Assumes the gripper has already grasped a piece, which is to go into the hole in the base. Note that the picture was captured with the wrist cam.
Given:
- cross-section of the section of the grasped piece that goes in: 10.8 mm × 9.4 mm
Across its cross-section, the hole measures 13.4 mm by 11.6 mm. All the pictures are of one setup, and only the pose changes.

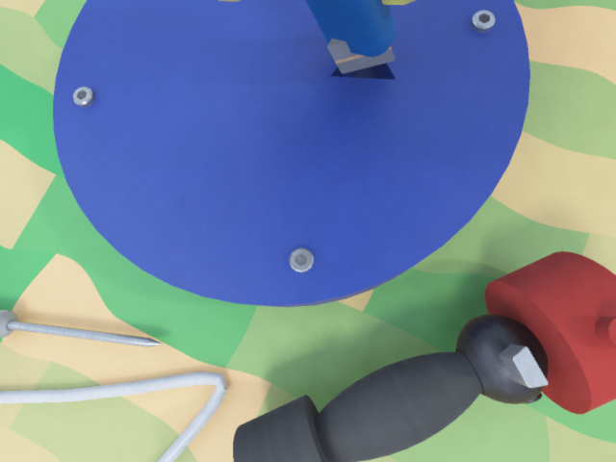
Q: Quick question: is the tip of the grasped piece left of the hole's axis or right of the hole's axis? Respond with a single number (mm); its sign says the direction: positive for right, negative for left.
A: 0.6
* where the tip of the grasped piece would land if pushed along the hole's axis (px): [367, 60]
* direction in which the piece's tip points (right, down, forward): [0.41, 0.21, 0.89]

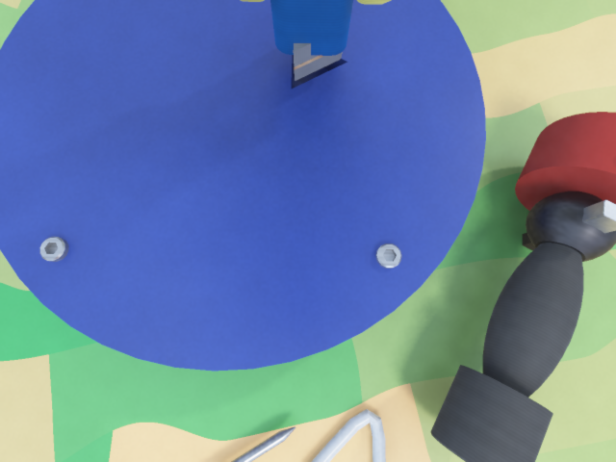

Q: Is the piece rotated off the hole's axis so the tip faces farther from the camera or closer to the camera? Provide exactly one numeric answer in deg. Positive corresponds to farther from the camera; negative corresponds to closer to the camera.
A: 0

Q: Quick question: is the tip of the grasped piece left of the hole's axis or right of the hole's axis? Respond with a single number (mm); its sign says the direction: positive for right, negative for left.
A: 0.0
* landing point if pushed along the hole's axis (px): [310, 61]
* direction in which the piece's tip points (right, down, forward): [-0.01, 0.22, 0.97]
